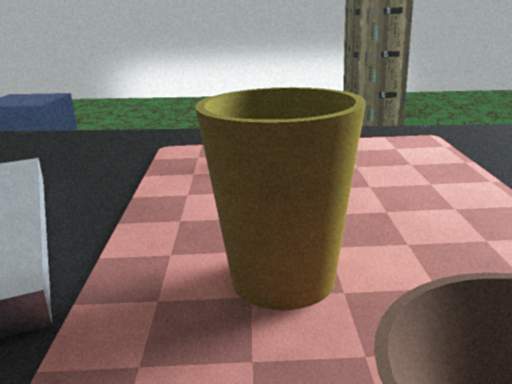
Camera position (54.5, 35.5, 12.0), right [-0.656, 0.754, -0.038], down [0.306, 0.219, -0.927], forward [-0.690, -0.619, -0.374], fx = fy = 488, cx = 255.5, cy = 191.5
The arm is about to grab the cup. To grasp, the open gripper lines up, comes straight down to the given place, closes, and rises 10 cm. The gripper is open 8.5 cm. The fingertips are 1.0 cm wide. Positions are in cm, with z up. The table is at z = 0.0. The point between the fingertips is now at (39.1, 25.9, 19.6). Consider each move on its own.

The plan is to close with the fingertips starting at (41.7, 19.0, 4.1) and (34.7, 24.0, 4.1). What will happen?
It slips out as the fingers close.

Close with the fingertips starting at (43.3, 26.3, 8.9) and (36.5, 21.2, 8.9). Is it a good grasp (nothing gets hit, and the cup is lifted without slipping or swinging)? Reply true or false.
false

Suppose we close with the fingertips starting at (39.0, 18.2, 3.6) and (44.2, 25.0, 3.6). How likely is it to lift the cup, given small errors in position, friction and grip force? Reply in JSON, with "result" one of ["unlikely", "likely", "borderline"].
{"result": "unlikely"}

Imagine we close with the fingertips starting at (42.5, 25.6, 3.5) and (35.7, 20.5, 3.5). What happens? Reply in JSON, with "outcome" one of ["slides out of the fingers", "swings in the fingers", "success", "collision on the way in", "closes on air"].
{"outcome": "success"}

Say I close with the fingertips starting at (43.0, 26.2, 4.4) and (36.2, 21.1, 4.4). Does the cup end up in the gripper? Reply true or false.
true

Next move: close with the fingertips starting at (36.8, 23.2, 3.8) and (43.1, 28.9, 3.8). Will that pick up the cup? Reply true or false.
false

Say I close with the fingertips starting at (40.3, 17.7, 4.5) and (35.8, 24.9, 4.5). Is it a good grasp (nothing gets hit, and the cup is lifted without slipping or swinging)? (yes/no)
no

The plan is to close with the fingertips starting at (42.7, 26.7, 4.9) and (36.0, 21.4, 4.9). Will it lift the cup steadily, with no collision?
Yes.

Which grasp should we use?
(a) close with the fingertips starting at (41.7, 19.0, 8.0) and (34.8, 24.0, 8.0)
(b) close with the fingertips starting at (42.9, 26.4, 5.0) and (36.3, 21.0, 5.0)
(b)
